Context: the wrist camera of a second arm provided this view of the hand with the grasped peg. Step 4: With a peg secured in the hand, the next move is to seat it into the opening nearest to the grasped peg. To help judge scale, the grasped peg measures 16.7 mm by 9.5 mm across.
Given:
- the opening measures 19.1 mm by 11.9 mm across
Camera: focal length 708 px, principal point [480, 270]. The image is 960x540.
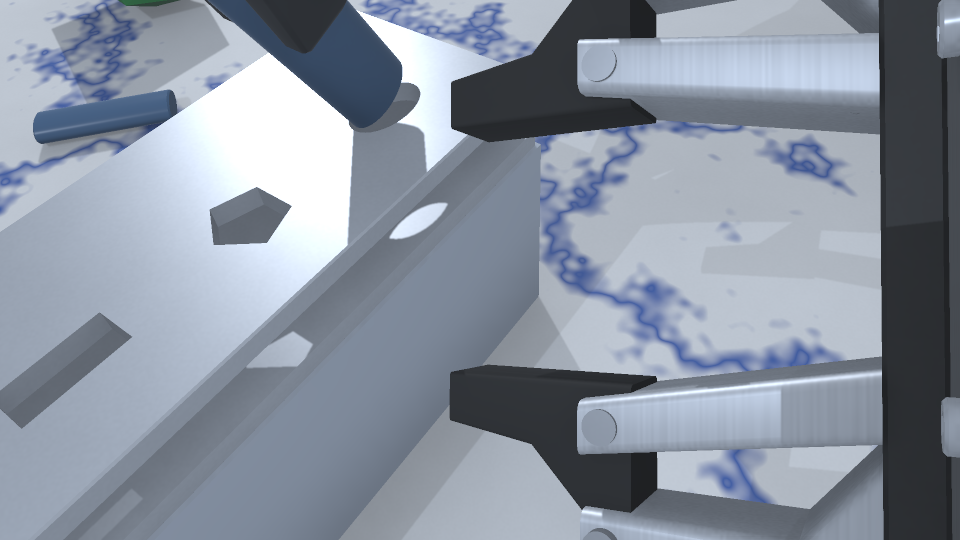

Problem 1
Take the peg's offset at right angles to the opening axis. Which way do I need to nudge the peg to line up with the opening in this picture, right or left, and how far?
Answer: Right, 0.9 mm
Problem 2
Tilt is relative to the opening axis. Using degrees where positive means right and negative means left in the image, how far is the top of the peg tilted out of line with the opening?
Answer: -21°
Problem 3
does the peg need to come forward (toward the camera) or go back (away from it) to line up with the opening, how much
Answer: back, 0.8 mm
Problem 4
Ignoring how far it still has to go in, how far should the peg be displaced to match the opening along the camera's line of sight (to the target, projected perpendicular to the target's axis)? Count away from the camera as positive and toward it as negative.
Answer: +0.8 mm
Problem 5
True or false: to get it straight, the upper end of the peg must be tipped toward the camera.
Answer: False
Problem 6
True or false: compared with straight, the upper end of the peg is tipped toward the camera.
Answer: True
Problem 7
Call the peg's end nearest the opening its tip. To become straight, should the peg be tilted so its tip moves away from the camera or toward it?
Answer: It should be tilted so its tip moves toward the camera.
